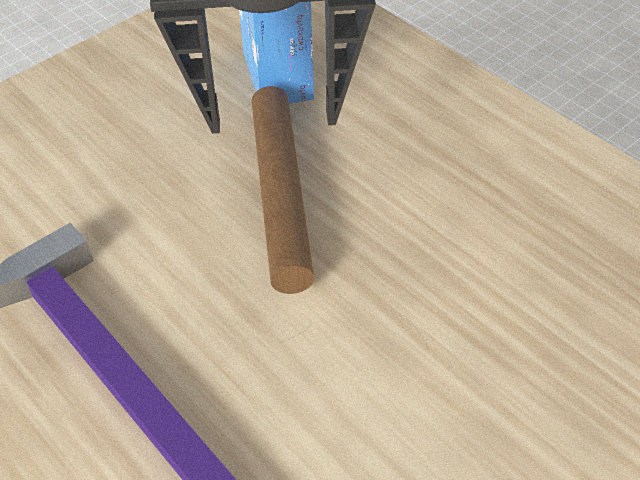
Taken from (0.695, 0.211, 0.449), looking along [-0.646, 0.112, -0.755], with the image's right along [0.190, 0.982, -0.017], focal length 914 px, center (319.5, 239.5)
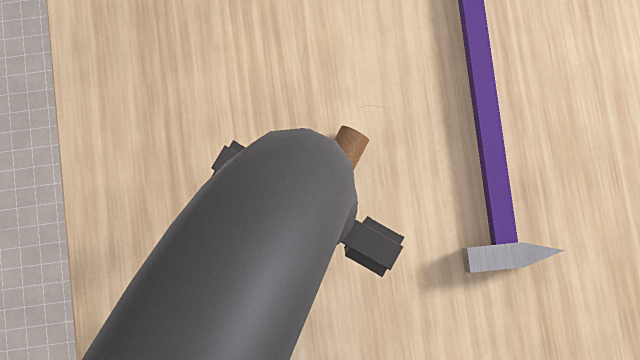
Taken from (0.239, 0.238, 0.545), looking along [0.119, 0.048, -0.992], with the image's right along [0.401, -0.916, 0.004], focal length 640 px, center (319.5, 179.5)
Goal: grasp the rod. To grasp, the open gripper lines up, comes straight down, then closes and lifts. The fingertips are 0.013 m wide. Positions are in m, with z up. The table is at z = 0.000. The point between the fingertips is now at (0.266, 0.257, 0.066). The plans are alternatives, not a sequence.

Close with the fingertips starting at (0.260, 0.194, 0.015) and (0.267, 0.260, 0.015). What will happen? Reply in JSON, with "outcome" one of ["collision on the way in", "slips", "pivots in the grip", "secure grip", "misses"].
{"outcome": "collision on the way in"}

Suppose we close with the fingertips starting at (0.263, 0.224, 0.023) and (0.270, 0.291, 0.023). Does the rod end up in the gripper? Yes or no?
No
